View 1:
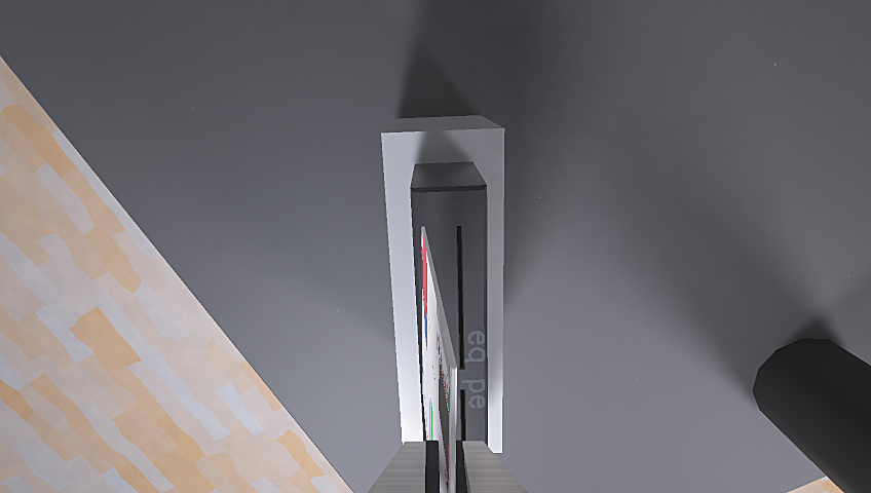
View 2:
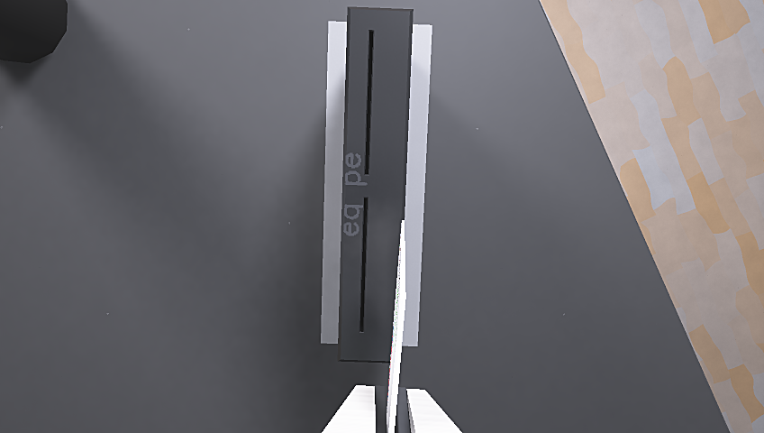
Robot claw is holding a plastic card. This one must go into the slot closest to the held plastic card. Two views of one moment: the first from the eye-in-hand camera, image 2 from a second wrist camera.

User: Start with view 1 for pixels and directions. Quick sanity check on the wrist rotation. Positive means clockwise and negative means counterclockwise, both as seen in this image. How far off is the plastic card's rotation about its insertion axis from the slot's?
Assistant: 2°
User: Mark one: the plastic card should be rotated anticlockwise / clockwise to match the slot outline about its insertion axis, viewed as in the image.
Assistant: anticlockwise
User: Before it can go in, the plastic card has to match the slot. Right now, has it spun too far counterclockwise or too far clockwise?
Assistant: clockwise
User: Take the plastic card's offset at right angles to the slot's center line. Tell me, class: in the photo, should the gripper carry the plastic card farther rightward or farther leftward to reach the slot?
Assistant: It should carry it farther rightward.
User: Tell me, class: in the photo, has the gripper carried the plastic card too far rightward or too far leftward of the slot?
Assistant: It has carried it too far leftward.
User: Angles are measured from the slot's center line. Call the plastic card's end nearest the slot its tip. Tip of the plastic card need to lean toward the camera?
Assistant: Yes
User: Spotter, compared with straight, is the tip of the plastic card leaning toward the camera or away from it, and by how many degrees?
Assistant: Away from the camera, 3°
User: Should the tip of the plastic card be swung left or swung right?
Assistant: It should be swung right.
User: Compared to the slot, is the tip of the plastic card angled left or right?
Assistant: Left.
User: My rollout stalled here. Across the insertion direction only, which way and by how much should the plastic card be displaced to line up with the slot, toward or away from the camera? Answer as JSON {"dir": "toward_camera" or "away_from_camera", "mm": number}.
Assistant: {"dir": "away_from_camera", "mm": 6}
